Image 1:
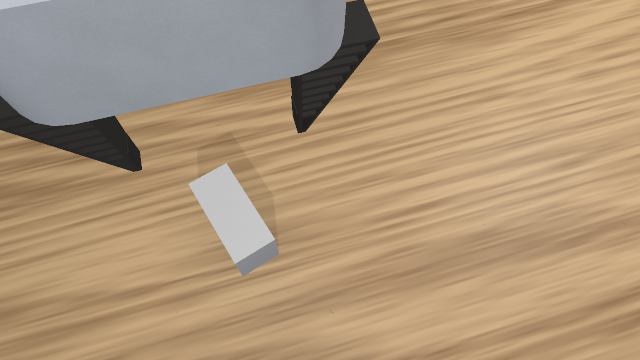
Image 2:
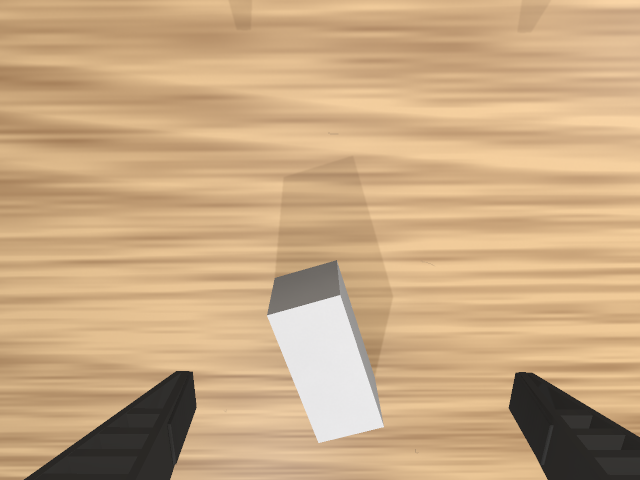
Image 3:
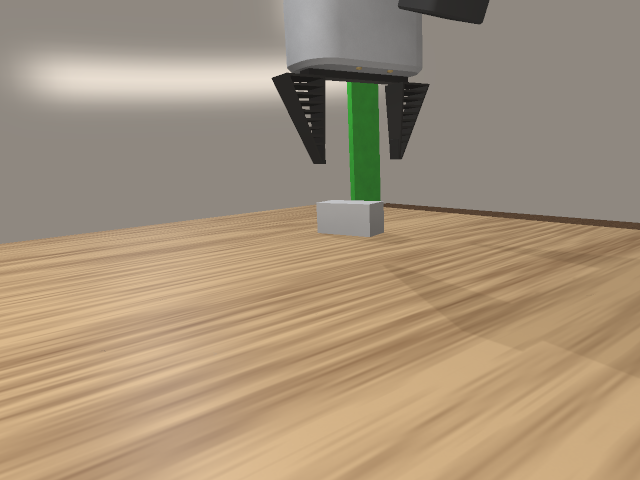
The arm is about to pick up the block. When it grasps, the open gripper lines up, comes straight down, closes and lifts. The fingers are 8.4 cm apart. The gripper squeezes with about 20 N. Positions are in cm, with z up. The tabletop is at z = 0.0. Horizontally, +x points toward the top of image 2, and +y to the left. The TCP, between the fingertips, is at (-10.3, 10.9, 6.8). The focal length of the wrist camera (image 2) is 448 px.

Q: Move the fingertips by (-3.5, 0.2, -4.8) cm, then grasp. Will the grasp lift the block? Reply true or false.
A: true

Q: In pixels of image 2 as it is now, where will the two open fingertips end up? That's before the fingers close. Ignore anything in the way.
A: (230, 380) and (444, 381)

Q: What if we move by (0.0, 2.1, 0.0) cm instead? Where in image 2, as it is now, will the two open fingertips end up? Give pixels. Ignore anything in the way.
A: (113, 389) and (431, 390)
